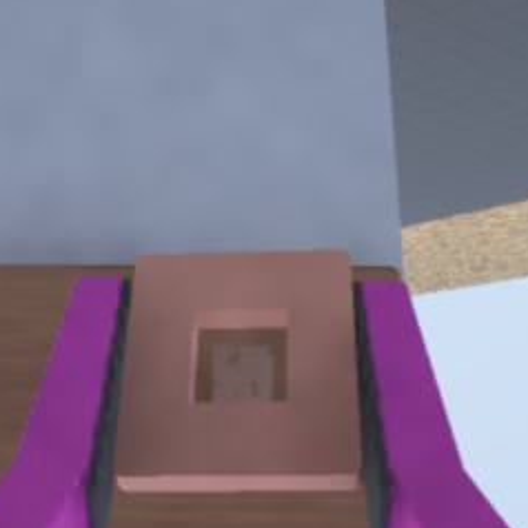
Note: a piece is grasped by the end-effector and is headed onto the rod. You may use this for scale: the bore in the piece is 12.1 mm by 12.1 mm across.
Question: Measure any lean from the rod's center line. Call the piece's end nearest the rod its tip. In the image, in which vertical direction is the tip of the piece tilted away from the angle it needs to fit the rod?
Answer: Down
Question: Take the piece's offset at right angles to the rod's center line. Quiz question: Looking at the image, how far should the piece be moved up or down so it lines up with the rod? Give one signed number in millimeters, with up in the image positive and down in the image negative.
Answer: +1.1 mm
